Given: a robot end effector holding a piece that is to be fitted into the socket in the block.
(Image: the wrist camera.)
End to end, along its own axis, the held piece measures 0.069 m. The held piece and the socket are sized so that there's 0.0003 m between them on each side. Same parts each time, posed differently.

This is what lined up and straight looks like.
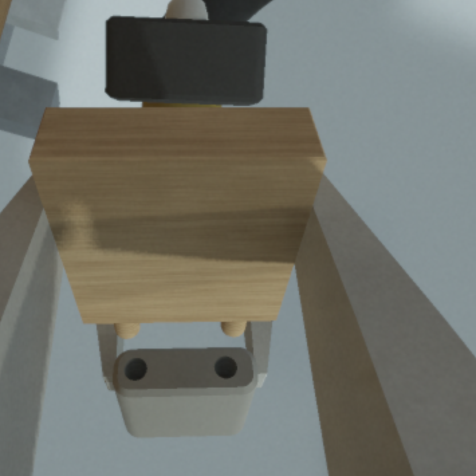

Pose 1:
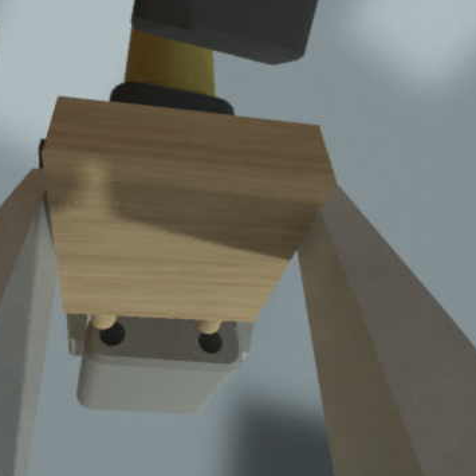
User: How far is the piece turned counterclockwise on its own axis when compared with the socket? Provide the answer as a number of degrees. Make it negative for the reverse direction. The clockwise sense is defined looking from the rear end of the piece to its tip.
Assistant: 0.0
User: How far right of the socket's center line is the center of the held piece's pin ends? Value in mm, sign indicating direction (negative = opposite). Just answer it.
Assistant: -3.6
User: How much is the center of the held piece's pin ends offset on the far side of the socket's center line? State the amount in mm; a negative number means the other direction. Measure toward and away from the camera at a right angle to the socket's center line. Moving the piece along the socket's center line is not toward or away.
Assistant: 0.2
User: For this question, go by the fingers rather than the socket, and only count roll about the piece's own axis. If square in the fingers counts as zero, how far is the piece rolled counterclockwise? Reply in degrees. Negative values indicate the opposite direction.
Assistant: -0.3
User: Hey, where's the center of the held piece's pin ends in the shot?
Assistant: (156, 320)
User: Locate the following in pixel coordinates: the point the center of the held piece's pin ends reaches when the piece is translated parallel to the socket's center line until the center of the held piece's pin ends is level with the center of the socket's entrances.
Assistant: (151, 331)

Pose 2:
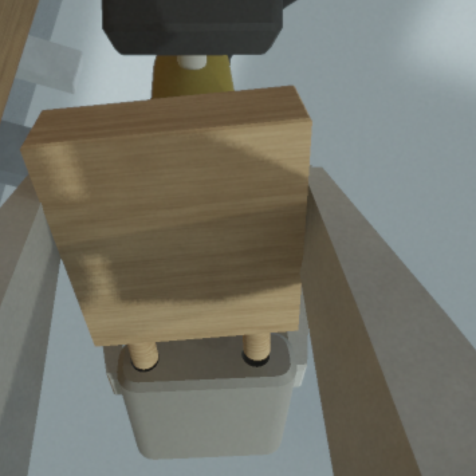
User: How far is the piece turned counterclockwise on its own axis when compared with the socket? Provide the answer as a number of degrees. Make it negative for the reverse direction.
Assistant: 0.0
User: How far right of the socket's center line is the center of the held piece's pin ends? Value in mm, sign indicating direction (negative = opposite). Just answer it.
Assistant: 0.2
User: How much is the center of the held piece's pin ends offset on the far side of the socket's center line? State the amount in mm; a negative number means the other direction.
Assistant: -0.1
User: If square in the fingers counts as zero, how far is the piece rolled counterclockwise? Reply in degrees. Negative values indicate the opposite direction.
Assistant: -0.5
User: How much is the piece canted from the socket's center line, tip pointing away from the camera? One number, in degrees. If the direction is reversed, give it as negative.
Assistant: -3.6
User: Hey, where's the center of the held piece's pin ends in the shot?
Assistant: (200, 354)
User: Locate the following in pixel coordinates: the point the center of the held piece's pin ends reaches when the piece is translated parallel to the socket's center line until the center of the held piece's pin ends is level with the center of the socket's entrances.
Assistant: (201, 356)

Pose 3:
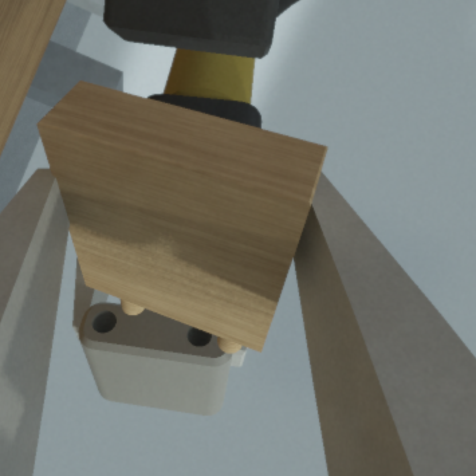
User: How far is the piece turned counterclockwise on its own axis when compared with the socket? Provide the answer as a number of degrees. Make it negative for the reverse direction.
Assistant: -13.7
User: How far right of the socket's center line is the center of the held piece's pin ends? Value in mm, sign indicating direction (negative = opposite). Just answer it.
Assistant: 8.5
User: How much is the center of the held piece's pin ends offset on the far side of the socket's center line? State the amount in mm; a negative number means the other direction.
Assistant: -4.3
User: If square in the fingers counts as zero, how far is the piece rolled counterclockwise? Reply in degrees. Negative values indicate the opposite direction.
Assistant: -23.2
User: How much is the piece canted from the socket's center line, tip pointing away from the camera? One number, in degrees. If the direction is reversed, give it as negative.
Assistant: 1.6
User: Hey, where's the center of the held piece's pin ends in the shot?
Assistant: (180, 323)
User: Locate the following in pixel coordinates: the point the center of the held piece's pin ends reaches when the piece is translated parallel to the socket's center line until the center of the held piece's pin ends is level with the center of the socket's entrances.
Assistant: (180, 339)

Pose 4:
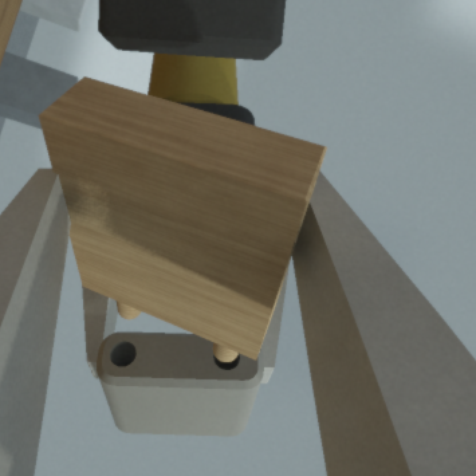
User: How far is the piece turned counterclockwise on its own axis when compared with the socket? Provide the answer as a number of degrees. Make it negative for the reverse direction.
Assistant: -22.5
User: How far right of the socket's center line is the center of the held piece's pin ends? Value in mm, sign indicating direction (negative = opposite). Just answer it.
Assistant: 0.6
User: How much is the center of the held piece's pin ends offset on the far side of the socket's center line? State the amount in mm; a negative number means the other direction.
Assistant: 4.3
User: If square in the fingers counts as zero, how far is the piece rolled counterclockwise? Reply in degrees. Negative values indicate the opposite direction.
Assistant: -25.5
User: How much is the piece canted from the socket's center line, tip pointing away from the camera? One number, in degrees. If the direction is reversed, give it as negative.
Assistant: -0.8
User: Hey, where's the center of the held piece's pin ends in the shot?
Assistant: (176, 329)
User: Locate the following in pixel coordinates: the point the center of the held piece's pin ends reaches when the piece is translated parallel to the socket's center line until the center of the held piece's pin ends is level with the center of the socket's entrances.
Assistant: (176, 340)

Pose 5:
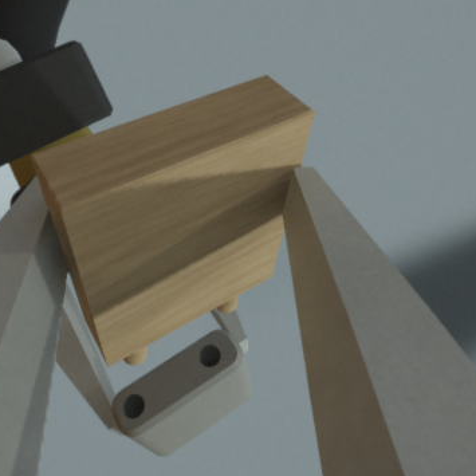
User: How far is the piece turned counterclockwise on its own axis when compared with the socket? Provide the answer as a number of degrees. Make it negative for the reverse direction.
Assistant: 1.5
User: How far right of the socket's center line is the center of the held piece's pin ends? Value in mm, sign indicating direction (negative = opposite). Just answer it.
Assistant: 9.2
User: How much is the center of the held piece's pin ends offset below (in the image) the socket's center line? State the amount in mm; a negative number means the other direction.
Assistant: -5.5
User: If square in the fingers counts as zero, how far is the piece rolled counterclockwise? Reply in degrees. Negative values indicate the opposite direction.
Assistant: 29.9
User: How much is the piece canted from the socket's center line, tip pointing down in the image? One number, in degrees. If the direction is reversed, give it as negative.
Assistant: 5.9
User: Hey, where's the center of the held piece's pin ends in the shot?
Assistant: (181, 327)
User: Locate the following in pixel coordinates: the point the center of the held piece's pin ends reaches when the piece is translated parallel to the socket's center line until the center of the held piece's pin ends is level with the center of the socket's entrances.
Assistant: (199, 362)

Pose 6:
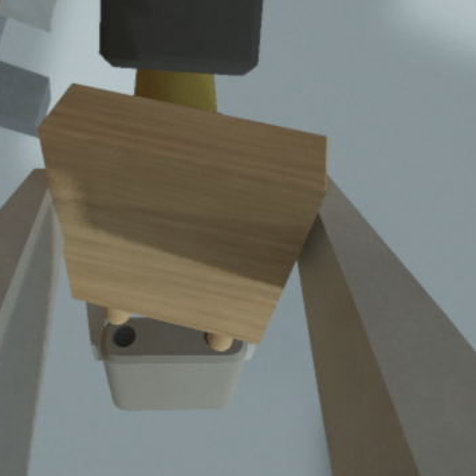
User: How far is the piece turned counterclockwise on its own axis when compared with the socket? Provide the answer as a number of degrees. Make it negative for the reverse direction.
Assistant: -14.2
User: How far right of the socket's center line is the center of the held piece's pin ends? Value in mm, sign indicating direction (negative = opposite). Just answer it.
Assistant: -0.6
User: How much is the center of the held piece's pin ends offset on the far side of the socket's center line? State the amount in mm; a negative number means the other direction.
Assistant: -7.2
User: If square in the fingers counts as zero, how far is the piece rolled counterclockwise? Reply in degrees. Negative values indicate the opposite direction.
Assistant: -14.2
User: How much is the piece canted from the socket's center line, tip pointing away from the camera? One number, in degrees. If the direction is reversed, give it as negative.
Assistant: 0.0
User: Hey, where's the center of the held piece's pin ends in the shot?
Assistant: (168, 327)
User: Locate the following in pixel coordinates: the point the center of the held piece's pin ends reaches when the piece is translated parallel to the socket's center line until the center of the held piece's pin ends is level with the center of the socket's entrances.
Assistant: (167, 357)

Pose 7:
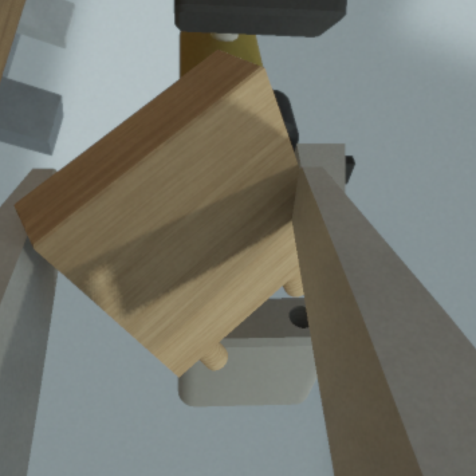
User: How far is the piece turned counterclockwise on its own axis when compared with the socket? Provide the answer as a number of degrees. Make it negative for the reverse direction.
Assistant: 31.7
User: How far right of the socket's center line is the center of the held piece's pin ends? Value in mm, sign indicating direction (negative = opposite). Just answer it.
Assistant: 1.8
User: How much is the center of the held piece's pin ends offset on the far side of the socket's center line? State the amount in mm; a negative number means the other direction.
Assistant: -5.5
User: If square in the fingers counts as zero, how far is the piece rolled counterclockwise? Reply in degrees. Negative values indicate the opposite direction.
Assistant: 31.8
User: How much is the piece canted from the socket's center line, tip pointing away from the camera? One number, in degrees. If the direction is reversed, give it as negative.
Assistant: 8.4
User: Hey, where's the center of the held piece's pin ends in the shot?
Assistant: (257, 322)
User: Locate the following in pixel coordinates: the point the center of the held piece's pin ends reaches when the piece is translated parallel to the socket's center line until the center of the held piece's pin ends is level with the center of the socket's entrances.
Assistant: (254, 335)
